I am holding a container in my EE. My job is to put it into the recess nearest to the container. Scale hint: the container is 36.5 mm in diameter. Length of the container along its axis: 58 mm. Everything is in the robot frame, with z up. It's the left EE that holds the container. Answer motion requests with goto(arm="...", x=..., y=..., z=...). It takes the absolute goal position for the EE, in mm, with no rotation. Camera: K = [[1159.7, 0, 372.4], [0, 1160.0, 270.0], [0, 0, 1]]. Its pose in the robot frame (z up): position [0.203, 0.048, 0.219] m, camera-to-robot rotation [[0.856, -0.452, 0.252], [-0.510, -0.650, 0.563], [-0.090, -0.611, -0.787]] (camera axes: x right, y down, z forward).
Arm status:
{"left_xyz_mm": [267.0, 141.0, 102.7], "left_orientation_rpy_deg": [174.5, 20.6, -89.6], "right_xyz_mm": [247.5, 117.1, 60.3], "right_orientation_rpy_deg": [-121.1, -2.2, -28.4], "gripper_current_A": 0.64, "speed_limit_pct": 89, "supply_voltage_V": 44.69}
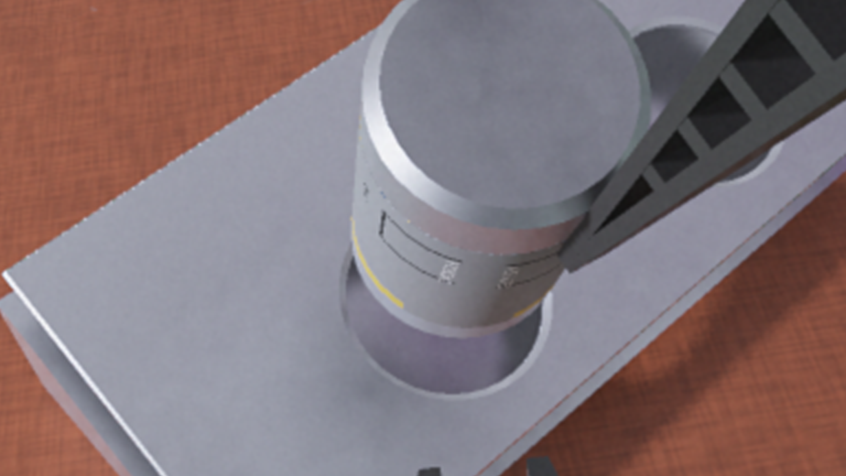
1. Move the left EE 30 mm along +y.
goto(arm="left", x=267.0, y=171.0, z=102.7)
